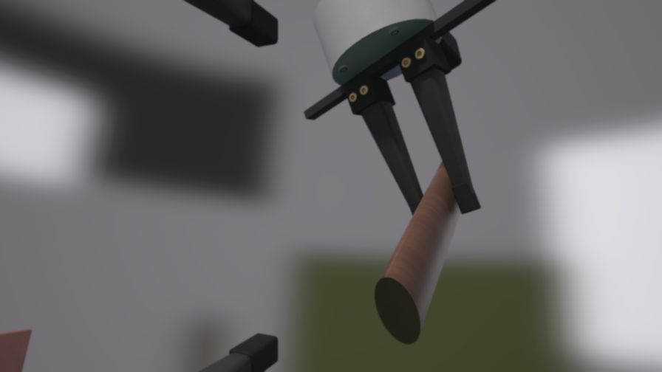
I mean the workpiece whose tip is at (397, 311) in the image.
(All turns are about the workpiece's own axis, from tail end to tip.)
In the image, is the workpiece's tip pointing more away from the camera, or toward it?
Toward

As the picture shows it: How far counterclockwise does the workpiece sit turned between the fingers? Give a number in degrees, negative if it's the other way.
-18

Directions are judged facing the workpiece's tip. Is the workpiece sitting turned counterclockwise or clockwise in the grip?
Clockwise

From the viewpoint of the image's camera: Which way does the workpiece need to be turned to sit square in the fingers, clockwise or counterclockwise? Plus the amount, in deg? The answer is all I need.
Counterclockwise, 18 deg
